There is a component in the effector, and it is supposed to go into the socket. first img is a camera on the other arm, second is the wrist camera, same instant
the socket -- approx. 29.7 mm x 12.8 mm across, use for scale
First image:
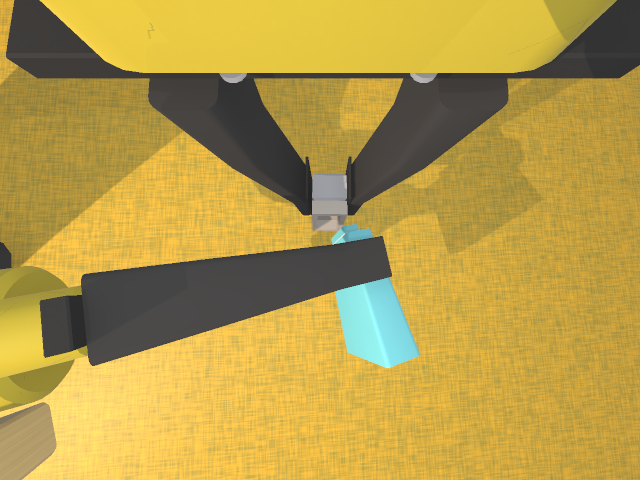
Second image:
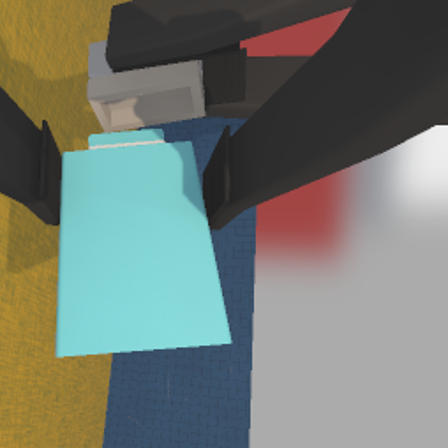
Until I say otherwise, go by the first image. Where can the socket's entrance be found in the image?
(328, 223)
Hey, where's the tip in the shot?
(343, 231)
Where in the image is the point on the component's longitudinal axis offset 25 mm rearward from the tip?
(354, 269)
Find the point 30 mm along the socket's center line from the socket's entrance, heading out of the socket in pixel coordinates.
(328, 273)
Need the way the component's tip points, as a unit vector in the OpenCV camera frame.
[-0.26, -0.94, 0.21]
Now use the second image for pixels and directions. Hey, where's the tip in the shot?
(126, 136)
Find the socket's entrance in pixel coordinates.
(147, 107)
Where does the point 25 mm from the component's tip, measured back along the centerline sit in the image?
(131, 205)
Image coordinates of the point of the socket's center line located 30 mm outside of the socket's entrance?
(149, 187)
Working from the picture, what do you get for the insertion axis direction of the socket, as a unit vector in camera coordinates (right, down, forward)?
[0.00, -0.95, 0.32]
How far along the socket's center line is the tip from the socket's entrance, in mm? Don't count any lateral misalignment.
2 mm
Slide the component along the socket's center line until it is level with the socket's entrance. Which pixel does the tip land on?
(126, 130)
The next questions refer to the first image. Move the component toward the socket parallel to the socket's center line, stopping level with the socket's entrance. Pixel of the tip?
(342, 227)
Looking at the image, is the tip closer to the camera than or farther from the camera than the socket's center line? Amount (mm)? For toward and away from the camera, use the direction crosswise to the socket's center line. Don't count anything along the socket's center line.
11 mm farther
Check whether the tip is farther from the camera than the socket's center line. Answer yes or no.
Yes
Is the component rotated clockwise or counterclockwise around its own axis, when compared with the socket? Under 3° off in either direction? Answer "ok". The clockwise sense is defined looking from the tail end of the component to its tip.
Clockwise
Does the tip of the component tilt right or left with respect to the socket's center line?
Left
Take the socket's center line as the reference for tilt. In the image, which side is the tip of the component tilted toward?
Left
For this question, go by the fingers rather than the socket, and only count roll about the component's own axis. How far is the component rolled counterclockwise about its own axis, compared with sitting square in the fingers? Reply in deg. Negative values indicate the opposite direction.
2
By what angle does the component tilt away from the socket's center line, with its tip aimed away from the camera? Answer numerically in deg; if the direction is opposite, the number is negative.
-1
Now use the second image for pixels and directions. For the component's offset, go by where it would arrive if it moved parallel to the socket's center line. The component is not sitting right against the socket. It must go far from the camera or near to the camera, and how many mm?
Near to the camera, by 12 mm.
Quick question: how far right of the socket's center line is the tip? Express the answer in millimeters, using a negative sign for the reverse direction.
-8
